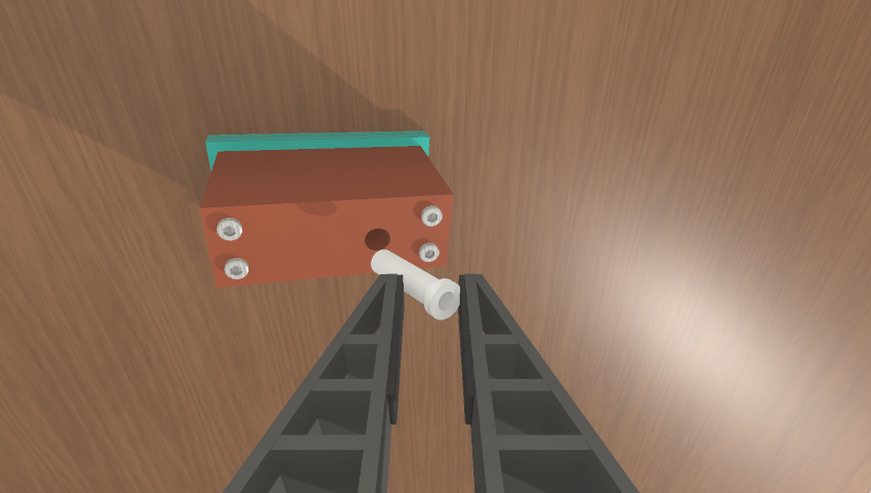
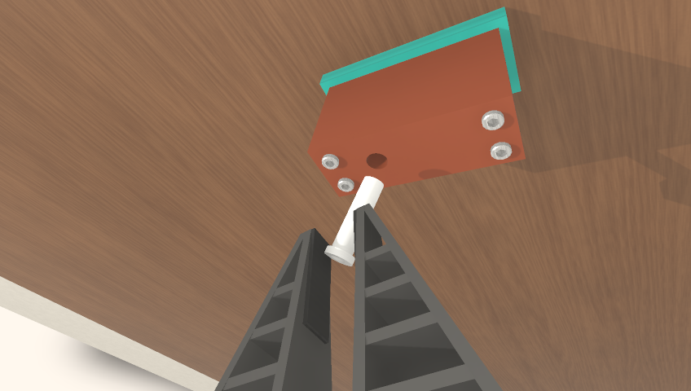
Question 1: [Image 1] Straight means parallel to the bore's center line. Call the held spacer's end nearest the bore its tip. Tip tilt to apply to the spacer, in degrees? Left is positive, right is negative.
-24°

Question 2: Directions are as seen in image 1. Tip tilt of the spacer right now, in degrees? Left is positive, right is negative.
+24°

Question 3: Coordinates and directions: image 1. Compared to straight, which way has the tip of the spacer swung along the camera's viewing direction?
Away from the camera

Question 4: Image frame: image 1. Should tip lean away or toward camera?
toward
